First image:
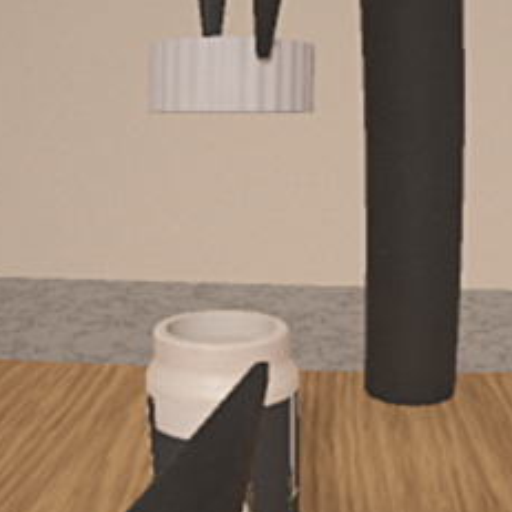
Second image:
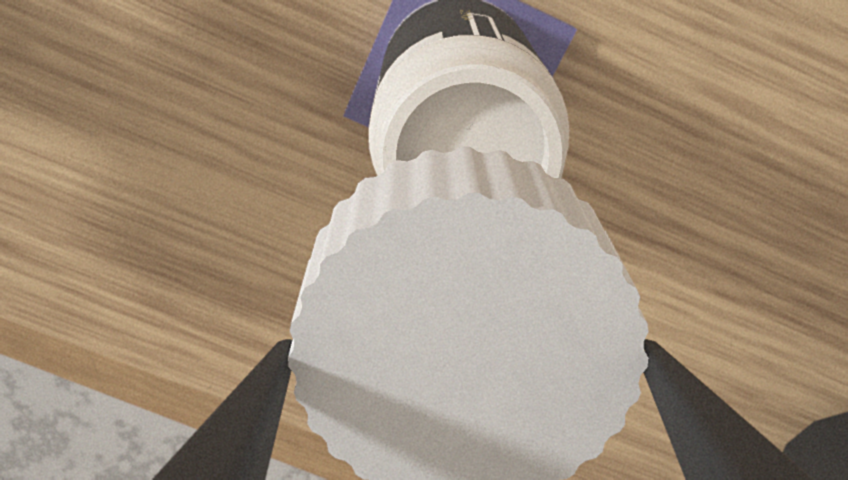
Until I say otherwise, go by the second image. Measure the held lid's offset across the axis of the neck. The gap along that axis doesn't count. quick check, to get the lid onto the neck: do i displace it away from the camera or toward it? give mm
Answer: toward the camera, 1.1 mm
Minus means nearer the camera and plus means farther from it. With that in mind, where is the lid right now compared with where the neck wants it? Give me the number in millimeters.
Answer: +1.1 mm
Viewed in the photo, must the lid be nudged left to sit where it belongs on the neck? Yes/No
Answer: No
